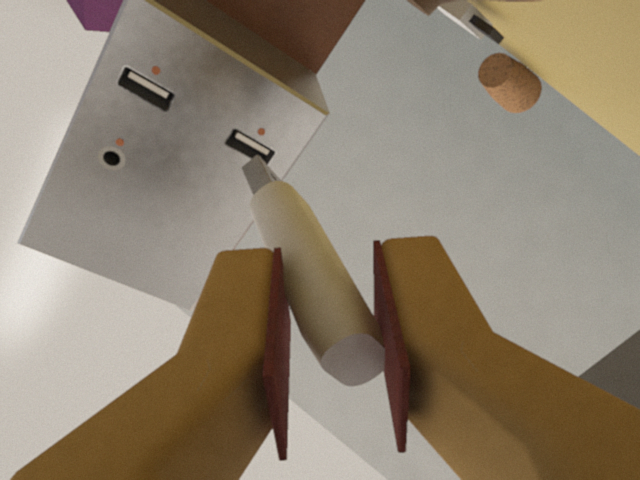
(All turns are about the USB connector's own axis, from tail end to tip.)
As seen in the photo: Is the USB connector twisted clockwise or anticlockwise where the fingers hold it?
anticlockwise
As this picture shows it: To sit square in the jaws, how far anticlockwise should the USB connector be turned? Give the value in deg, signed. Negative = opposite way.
-29
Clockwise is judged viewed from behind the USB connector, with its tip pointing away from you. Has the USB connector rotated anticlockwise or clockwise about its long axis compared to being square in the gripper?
anticlockwise
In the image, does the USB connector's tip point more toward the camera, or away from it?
away
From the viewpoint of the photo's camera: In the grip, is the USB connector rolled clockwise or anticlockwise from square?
anticlockwise
